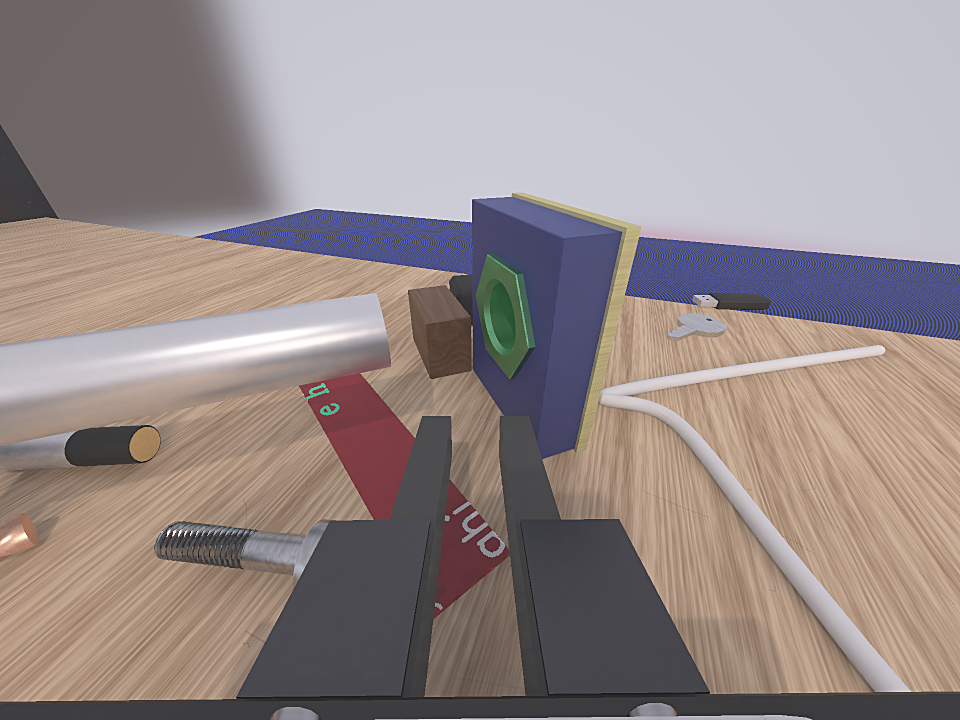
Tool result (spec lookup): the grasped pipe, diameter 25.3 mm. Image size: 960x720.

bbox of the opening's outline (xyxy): [485, 284, 513, 350]
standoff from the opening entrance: 43 mm
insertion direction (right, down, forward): [0.93, -0.20, 0.31]
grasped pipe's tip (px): (383, 330)
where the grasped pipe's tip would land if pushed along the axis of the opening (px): (497, 311)
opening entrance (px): (498, 317)
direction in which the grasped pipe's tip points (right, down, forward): [0.93, -0.20, 0.31]
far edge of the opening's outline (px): (486, 319)
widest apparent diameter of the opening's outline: 67 px
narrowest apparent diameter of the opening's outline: 26 px
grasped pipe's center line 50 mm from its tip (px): (210, 359)
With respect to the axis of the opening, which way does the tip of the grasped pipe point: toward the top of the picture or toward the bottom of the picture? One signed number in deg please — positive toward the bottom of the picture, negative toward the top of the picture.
0.0
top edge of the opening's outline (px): (492, 284)
